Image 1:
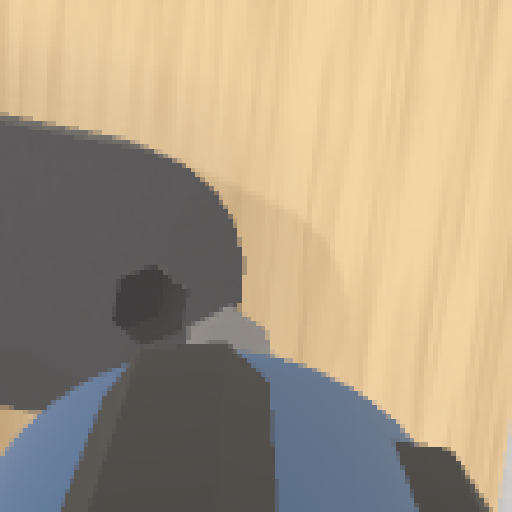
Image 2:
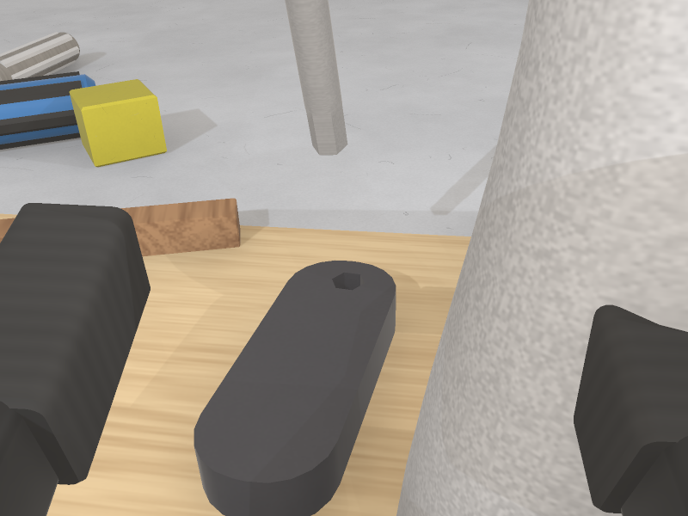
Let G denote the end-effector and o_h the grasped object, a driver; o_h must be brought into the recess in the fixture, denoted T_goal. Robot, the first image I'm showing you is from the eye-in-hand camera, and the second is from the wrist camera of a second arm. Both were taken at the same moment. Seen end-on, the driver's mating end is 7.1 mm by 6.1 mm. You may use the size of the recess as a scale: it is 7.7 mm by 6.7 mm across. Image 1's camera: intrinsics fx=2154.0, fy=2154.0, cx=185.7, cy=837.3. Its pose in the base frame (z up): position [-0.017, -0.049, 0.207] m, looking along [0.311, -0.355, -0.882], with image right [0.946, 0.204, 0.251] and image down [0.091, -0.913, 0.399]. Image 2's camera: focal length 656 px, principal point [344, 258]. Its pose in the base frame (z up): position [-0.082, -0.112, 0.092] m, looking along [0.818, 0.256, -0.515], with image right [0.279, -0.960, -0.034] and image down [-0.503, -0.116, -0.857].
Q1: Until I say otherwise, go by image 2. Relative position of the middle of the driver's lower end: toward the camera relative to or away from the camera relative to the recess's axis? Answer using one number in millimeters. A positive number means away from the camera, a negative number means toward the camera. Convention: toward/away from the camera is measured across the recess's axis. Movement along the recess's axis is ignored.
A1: -2
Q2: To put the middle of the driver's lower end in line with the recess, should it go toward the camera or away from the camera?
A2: away
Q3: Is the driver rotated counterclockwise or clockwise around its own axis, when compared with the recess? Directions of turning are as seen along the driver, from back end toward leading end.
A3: counterclockwise
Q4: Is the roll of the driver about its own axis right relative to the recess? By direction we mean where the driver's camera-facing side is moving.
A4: yes
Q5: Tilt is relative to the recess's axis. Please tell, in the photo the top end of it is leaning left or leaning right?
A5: left
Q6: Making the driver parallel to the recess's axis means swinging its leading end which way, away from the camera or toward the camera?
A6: toward
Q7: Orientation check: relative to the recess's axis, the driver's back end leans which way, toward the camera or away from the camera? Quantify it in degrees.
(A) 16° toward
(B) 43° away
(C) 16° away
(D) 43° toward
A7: A
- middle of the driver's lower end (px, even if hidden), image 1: [227, 350]
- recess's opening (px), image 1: [150, 305]
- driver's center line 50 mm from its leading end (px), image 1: [220, 475]
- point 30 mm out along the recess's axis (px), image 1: [238, 372]
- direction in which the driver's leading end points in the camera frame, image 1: [0.03, -0.35, 0.94]
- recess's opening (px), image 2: [348, 281]
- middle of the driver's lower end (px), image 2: [330, 146]
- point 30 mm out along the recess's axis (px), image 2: [343, 157]
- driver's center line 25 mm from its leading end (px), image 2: [311, 29]
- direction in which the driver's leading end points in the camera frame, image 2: [0.11, 0.68, 0.72]
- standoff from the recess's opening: 33 mm
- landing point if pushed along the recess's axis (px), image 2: [336, 285]
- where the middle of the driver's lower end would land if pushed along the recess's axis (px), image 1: [131, 279]
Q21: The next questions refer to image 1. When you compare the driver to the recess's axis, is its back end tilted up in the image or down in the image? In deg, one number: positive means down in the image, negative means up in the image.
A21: -4
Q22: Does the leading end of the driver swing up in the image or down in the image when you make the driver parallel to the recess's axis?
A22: up
